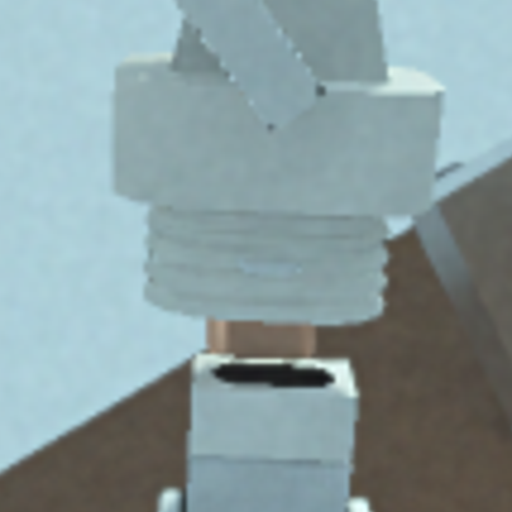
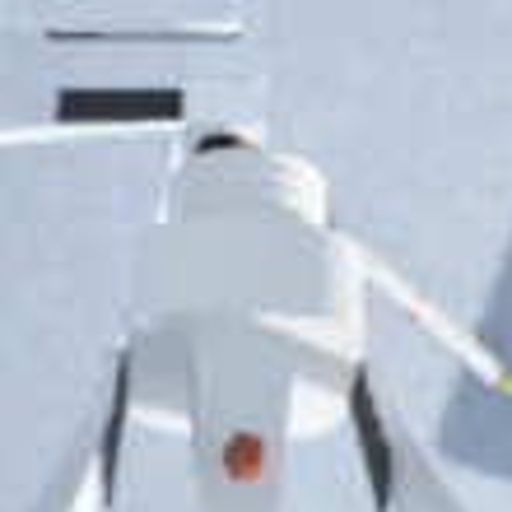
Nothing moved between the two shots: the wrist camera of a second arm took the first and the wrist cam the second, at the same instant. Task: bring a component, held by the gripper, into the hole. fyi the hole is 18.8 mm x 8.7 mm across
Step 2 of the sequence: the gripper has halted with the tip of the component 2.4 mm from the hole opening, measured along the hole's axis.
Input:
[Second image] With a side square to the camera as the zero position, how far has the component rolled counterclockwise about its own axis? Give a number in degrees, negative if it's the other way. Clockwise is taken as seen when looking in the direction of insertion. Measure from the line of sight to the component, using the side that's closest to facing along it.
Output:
-3
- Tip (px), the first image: (259, 350)
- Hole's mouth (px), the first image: (273, 374)
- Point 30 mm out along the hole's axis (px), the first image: (285, 192)
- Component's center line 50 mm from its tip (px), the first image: (279, 39)
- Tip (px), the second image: (243, 168)
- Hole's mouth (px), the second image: (220, 164)
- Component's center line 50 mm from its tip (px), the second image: (239, 407)
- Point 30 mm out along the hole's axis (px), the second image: (216, 296)
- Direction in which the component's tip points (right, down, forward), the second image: [0.04, -0.82, 0.58]
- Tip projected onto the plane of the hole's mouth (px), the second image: (243, 159)
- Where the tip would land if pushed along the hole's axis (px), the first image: (258, 364)
